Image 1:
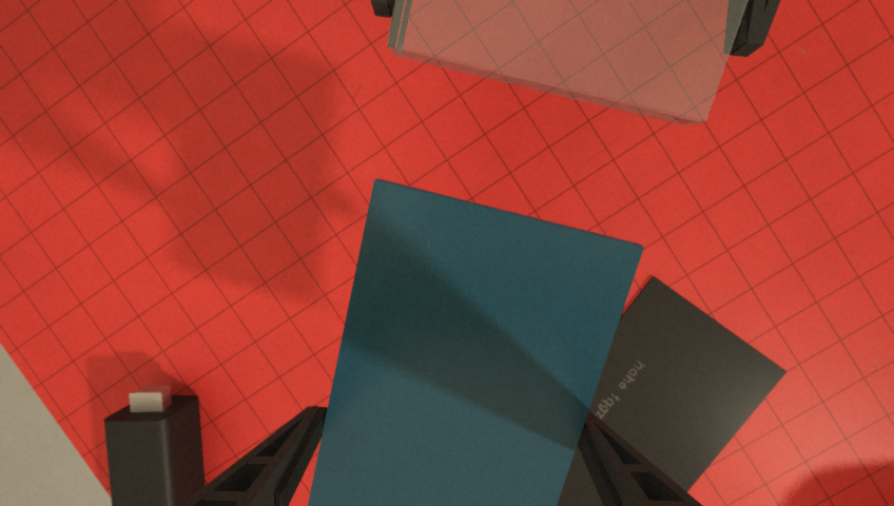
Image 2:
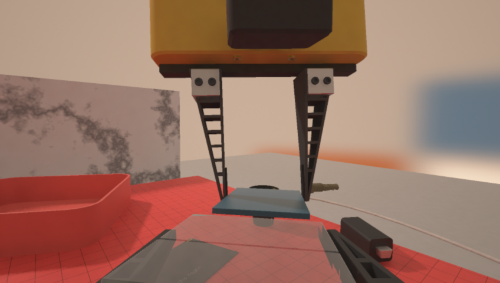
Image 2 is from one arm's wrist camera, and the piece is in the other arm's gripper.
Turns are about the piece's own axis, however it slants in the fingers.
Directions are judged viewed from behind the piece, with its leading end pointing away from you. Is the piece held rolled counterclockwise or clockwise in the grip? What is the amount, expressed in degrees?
Counterclockwise, 4°

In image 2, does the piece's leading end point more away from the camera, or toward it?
Toward

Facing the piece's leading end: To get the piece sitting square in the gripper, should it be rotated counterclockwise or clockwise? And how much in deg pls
Counterclockwise, 4°
